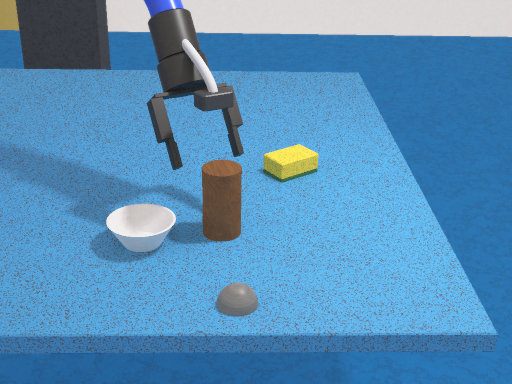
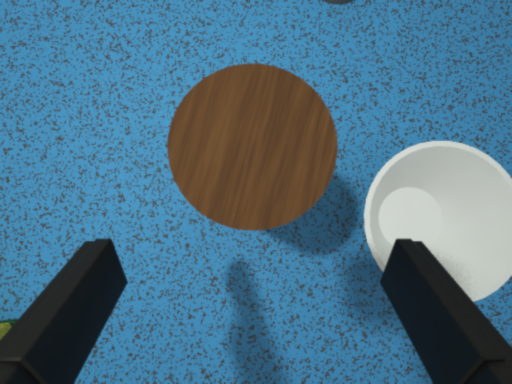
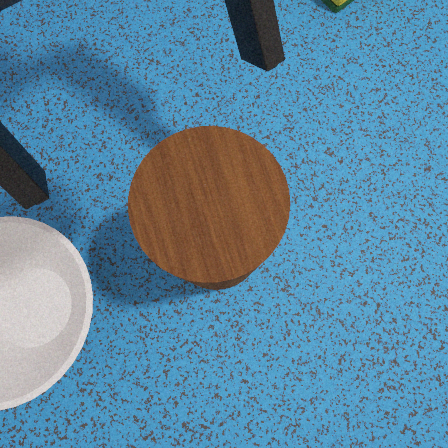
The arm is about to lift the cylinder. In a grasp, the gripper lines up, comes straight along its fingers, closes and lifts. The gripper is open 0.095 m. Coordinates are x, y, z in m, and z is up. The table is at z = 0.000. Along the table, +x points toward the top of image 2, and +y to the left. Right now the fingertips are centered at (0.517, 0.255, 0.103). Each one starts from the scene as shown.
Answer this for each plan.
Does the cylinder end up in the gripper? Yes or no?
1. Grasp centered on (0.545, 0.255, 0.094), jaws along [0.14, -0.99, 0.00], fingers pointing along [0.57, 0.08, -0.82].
Yes
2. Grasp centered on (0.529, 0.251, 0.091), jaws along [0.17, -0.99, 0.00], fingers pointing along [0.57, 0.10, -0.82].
No
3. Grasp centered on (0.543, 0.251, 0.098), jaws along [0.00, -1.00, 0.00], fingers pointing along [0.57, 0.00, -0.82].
Yes
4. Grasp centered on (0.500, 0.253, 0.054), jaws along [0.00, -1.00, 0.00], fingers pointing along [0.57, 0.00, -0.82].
No
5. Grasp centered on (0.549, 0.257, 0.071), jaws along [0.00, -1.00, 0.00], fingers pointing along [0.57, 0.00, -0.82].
Yes
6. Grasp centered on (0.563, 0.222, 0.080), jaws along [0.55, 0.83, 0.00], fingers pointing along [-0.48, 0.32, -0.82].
No
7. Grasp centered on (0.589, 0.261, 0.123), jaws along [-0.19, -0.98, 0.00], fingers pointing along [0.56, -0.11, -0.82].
No
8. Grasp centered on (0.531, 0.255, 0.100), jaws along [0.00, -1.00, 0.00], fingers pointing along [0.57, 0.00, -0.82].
No
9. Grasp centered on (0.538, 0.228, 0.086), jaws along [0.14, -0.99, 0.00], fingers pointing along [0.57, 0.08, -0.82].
No
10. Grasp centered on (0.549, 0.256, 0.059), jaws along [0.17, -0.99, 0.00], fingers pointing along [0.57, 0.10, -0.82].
Yes
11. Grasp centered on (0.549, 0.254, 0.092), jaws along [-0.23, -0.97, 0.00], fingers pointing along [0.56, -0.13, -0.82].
Yes
